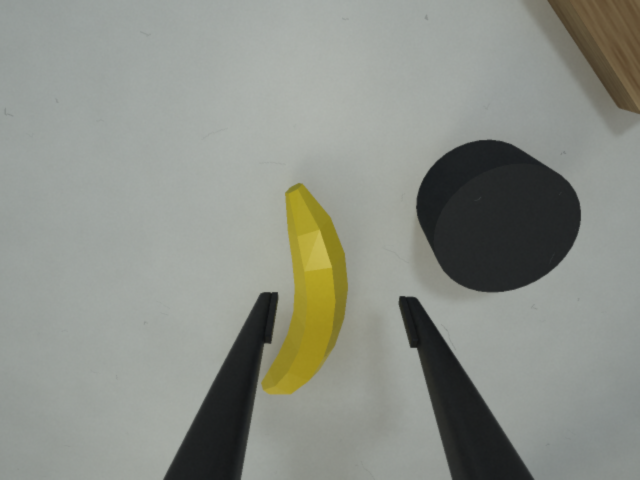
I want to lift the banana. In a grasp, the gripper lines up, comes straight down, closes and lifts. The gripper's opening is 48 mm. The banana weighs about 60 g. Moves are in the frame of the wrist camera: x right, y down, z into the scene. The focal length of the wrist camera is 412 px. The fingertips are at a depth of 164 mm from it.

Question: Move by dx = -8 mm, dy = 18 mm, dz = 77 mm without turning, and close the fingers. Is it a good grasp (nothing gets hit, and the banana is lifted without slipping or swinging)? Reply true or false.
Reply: true
